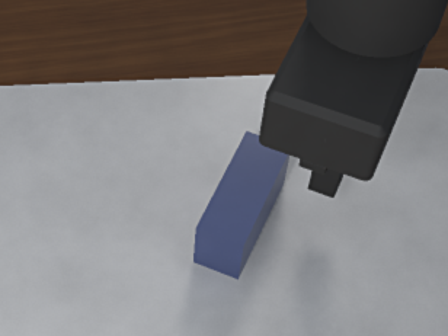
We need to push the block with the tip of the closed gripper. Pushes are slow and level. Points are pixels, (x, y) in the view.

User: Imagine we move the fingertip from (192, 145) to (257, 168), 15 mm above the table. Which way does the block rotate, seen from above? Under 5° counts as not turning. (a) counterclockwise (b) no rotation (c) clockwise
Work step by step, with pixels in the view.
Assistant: In the view, it goes mostly right.
The center of mass is at (242, 204).
The push's line passes above the center of mass.
Pushing right, above the center of mass, turns it clockwise.
Answer: c
